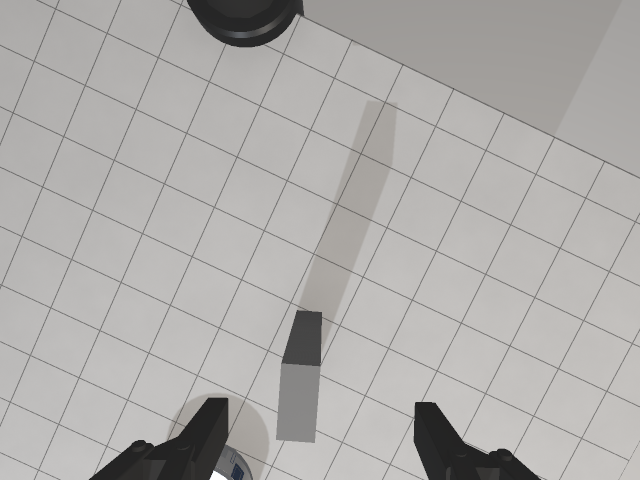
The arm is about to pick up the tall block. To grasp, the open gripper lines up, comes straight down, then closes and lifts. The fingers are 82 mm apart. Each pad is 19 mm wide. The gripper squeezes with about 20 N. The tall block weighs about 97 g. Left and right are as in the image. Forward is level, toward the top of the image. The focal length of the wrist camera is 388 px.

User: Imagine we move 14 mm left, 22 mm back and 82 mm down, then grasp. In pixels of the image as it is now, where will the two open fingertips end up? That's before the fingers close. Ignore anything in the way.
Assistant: (237, 385) and (362, 387)

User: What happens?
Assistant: It's held firmly, and lifts cleanly.
